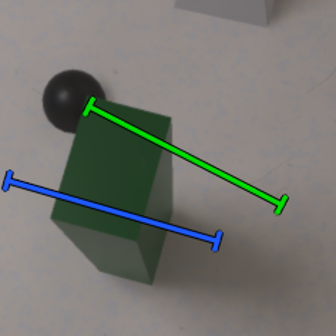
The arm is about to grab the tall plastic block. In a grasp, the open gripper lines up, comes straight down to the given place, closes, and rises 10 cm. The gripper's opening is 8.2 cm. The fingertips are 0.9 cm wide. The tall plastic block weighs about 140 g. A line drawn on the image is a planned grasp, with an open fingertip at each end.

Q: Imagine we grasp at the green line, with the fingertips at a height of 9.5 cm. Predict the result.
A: A finger catches its edge, and pushes it aside.
